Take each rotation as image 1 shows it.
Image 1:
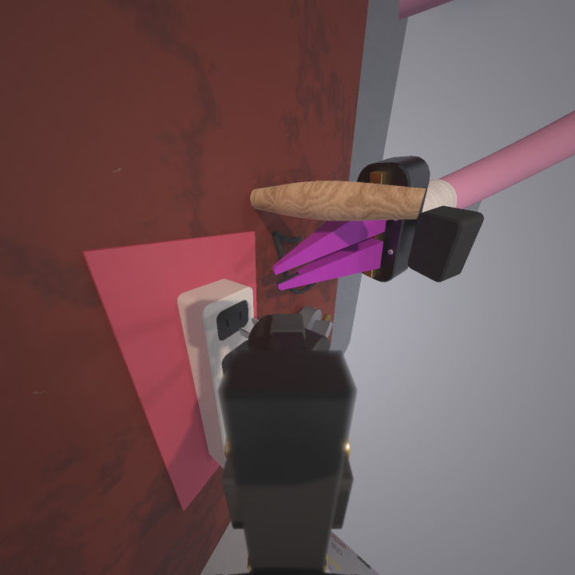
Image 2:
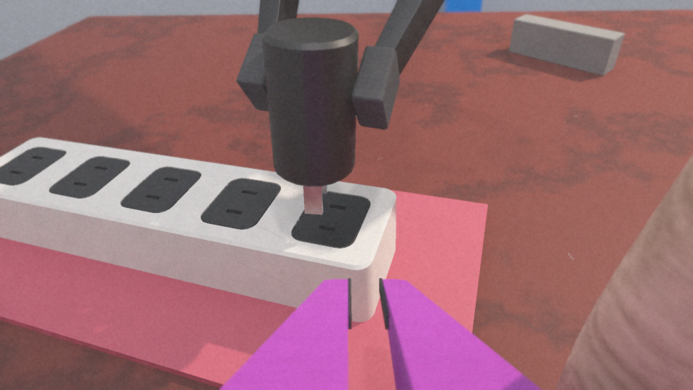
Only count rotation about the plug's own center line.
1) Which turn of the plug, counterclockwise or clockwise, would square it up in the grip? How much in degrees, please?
clockwise, 13 deg
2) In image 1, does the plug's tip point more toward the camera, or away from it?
away
